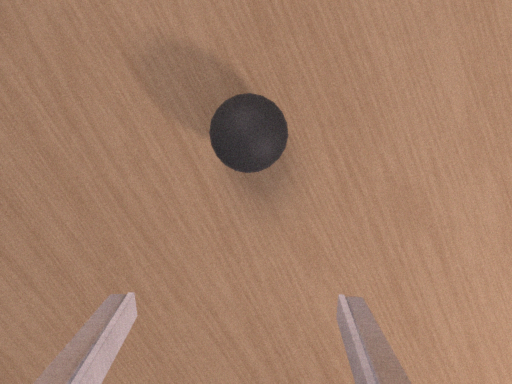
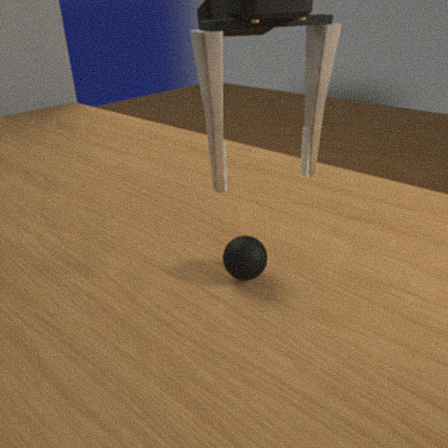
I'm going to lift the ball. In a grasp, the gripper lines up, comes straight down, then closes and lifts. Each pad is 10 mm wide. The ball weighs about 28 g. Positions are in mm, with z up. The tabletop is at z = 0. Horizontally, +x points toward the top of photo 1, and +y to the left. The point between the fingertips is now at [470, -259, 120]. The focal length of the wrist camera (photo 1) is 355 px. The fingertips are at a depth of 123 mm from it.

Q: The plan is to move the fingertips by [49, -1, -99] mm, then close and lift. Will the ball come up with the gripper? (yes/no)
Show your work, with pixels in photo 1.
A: Open fingertips: [189, 125] and [312, 125]
Their height above the table: 21 mm
Way in: clear.
The fingers overlap it by 24 mm from their tips.
Width at the pads: 44 mm
Once gripped, the pads press on it head-on.
Weight: about 28 g
Center of mass: [248, 133], 4 mm horizontally from the middle of where it's gripped
The pads can hold that.
Answer: yes

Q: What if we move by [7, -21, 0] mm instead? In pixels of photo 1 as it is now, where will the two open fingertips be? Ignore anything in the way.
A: [194, 286] and [400, 289]

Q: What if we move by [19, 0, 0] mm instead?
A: [130, 254] and [341, 256]

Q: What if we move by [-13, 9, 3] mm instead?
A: [111, 339] and [309, 342]

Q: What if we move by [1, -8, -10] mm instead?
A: [165, 285] and [352, 288]

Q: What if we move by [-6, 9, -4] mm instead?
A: [117, 310] and [308, 312]

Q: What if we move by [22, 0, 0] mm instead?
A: [129, 246] and [341, 248]

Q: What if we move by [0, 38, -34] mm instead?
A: [78, 255] and [235, 256]

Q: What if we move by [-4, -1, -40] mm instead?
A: [168, 259] and [321, 260]
